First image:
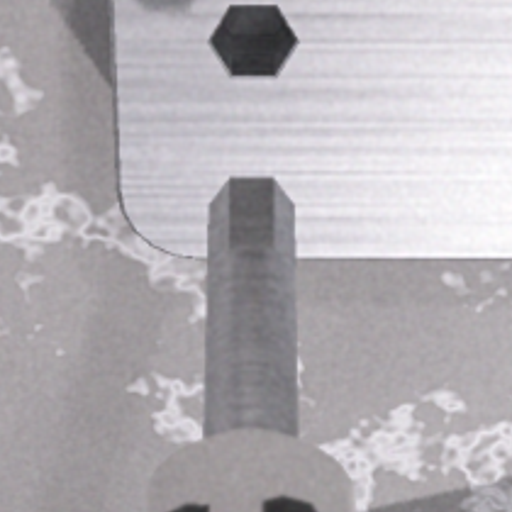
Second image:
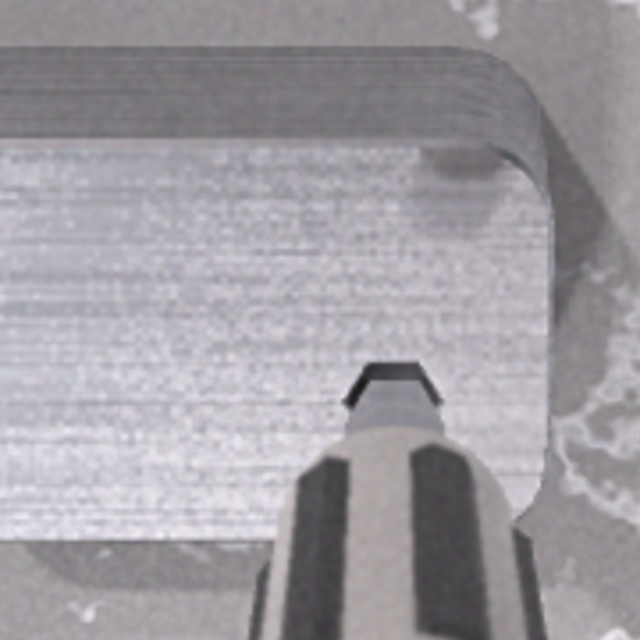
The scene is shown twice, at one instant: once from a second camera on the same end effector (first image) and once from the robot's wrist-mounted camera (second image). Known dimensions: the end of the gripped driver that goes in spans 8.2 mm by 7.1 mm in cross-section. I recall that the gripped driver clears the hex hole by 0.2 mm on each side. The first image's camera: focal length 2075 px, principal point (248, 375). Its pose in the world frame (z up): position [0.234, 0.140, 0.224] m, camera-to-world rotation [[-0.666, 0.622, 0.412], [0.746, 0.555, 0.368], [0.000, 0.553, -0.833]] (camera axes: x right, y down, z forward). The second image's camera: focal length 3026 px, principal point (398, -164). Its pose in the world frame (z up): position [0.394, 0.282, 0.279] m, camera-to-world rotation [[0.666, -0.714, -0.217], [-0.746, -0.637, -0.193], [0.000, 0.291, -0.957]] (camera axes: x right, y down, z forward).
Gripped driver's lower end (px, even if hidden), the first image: (251, 201)
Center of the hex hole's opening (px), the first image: (253, 42)
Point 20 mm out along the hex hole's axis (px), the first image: (253, 133)
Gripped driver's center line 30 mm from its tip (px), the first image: (250, 443)
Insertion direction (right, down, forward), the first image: [0.00, -0.55, 0.83]
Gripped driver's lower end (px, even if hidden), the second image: (394, 421)
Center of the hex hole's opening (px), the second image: (392, 402)
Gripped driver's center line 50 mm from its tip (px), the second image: (396, 604)
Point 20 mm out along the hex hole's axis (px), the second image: (392, 514)
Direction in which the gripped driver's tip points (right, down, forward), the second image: [0.00, -0.05, 1.00]
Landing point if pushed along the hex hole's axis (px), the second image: (395, 322)
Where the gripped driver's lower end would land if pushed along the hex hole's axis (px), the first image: (251, 113)
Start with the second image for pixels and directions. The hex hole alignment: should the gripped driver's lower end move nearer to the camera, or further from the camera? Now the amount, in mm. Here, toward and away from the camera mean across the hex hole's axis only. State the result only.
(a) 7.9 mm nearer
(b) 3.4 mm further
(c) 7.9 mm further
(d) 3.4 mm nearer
c
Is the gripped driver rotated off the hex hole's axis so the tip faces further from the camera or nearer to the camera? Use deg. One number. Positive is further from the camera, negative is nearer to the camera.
14
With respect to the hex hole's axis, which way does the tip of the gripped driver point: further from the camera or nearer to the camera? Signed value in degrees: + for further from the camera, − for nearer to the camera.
14
